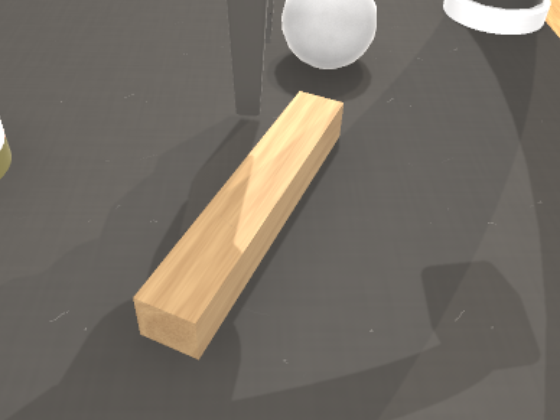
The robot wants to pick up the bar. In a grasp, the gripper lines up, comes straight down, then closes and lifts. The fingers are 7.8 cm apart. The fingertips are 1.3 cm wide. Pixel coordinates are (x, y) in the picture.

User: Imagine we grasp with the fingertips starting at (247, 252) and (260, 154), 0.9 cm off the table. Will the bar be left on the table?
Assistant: Yes
